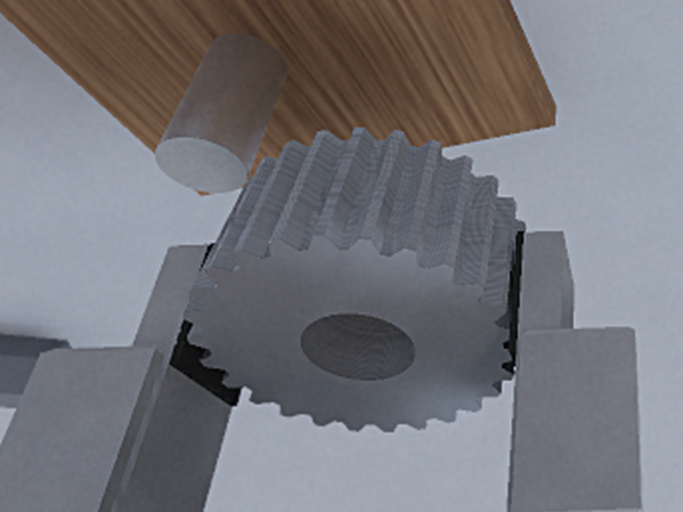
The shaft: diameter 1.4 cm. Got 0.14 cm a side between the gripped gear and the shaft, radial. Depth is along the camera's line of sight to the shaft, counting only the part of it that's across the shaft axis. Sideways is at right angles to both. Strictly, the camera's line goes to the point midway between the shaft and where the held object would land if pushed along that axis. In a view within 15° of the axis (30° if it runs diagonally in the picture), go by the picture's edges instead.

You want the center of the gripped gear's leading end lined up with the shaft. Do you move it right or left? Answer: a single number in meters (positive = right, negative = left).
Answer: -0.032

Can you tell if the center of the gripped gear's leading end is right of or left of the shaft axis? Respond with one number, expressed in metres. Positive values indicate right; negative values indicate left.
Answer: 0.032

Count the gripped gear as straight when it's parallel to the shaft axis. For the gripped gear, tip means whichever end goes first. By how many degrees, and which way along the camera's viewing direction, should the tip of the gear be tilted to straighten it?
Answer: 7.4° toward the camera

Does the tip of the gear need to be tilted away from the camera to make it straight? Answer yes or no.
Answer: no

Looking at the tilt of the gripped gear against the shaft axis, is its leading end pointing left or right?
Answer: Right

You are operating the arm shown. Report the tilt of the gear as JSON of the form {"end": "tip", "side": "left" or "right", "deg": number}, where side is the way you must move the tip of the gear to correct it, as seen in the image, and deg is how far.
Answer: {"end": "tip", "side": "left", "deg": 3.3}
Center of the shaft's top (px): (201, 166)
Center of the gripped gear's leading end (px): (389, 237)
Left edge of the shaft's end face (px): (154, 153)
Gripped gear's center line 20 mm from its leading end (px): (364, 328)
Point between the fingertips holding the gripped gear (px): (384, 265)
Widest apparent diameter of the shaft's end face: 95 px
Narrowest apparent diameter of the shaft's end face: 50 px
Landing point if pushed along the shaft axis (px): (396, 205)
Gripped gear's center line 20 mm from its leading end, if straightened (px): (367, 338)
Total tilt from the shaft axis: 8.1°
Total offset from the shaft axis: 0.032 m
